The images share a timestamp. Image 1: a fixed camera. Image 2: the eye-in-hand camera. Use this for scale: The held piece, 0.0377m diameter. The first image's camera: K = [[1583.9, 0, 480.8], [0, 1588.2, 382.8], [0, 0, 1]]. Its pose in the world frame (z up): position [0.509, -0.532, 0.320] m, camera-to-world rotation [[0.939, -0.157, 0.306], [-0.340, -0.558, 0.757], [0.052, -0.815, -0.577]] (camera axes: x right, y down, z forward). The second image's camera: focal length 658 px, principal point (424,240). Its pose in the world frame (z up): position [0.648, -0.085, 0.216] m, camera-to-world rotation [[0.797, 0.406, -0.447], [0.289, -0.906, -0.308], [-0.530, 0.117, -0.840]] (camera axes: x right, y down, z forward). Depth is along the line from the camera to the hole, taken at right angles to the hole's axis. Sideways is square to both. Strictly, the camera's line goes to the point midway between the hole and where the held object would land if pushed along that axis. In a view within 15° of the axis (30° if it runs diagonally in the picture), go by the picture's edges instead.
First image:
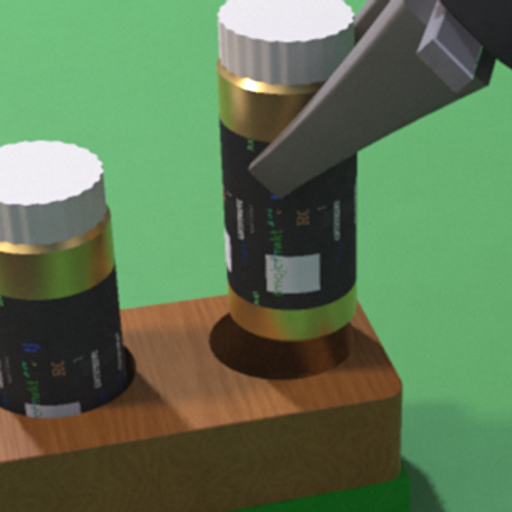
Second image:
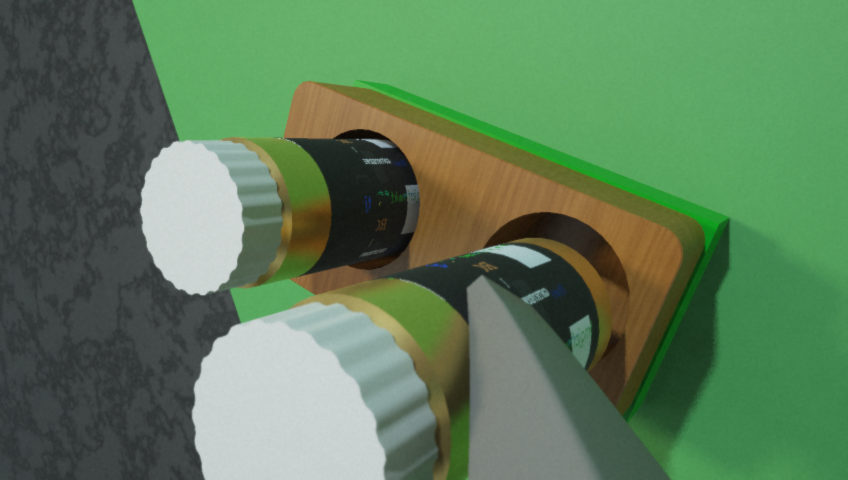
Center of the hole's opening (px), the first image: (283,337)
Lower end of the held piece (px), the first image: (293,310)
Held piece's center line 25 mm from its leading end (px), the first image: (291,237)
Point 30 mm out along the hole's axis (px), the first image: (280,251)
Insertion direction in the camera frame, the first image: [-0.05, 0.81, 0.58]
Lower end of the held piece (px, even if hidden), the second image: (540,310)
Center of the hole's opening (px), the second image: (546,293)
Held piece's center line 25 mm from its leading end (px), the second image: (497,333)
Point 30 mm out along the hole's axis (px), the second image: (497,318)
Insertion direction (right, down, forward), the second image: [0.53, -0.12, 0.84]
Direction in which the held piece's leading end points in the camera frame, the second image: [0.53, -0.11, 0.84]
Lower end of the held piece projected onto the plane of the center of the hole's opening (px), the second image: (554,302)
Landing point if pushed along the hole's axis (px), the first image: (293,338)
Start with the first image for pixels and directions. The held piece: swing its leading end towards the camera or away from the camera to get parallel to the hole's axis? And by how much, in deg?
0°
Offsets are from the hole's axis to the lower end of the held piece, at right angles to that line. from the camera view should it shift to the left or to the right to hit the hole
to the left
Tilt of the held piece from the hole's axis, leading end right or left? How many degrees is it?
0°
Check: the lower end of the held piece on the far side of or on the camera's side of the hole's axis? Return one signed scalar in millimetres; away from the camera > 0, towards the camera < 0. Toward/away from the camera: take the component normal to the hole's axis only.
-0.4
